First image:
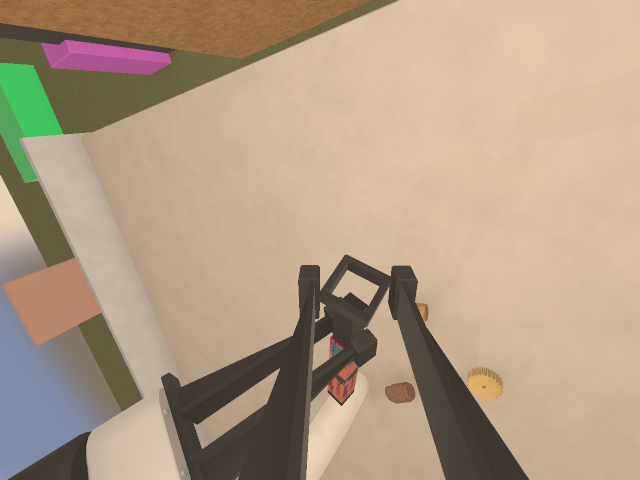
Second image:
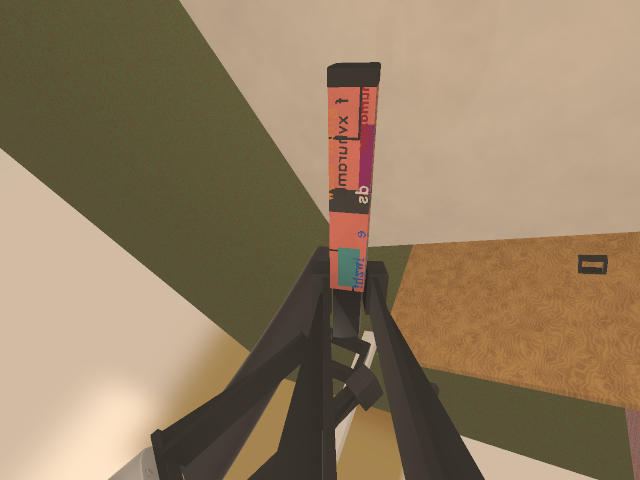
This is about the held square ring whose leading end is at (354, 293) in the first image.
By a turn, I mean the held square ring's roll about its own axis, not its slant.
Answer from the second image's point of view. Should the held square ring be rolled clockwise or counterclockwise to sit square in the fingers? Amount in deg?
clockwise, 31°
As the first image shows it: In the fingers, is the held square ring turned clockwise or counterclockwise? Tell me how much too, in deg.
clockwise, 31°
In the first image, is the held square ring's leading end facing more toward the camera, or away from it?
away
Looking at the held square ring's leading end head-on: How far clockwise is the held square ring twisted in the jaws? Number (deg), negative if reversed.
-31
